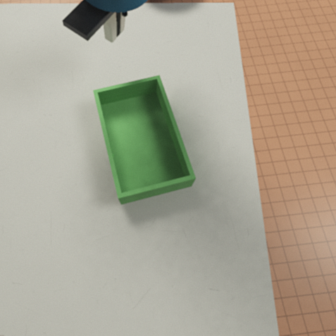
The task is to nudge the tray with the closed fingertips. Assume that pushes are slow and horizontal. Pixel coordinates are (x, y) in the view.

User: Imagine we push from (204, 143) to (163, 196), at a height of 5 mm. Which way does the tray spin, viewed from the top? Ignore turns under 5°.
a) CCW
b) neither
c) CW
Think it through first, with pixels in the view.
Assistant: In the view, it goes mostly down.
The center of mass is at (141, 139).
The push's line passes right of the center of mass.
Pushing down, right of the center of mass, turns it clockwise.
Answer: c
